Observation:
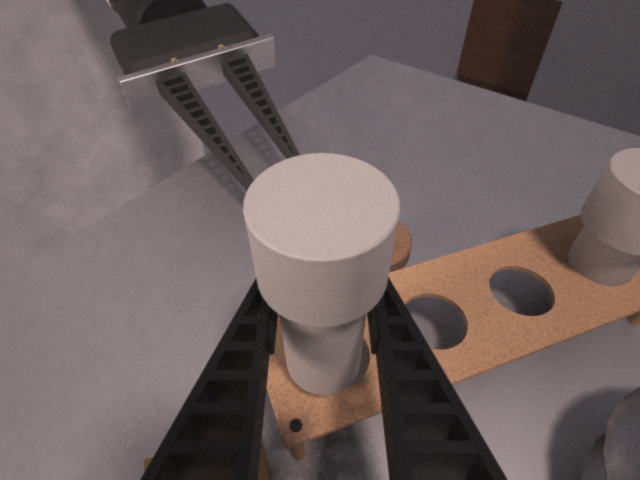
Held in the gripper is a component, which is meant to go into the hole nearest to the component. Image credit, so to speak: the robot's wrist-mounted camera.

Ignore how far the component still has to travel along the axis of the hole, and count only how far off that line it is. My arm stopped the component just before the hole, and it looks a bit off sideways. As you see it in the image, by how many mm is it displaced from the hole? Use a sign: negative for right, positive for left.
+4.2 mm
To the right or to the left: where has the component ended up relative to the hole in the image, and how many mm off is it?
To the left, 4.2 mm
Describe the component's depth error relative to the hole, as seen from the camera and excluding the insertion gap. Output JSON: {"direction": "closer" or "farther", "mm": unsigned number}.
{"direction": "closer", "mm": 5.5}
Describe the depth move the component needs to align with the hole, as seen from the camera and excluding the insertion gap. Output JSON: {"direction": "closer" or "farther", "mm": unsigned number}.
{"direction": "farther", "mm": 5.5}
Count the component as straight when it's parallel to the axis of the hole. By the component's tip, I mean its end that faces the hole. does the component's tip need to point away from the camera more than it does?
no
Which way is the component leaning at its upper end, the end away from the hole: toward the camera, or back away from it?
Toward the camera
